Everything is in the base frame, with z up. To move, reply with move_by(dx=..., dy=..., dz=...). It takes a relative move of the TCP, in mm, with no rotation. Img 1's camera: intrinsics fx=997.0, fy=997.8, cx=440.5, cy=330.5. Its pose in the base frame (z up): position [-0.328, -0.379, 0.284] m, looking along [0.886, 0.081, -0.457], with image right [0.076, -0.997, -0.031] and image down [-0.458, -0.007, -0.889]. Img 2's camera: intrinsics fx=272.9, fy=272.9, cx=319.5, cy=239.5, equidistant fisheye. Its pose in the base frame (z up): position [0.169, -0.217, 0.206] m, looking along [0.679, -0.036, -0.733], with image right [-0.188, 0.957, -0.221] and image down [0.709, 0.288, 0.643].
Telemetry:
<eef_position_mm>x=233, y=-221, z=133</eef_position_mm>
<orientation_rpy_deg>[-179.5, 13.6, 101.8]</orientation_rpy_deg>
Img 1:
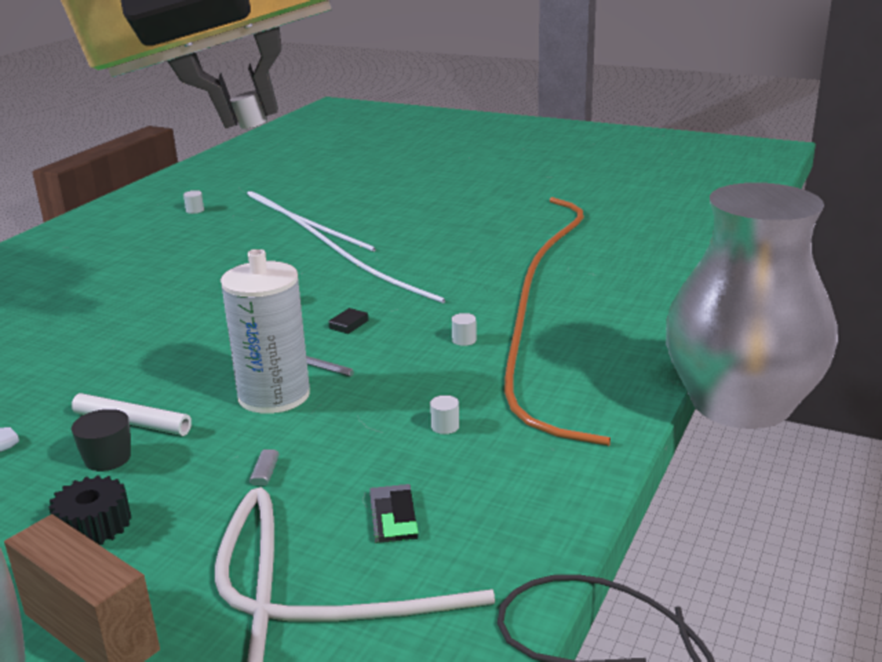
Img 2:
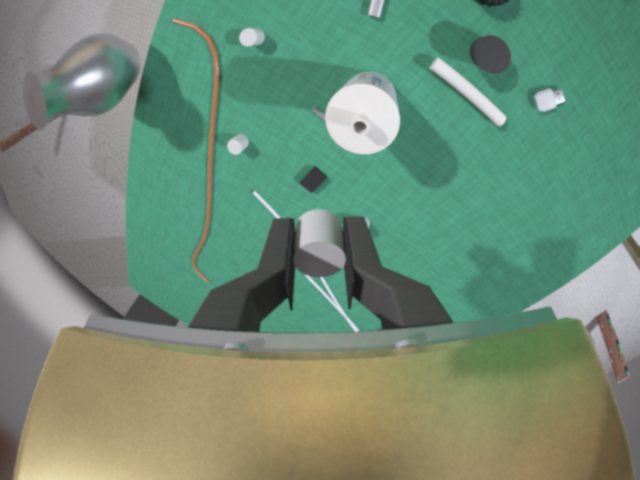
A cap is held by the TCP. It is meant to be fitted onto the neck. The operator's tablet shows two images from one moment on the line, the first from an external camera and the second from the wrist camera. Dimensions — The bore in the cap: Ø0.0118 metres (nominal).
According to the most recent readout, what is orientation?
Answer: [-179.5, 13.6, 101.8]
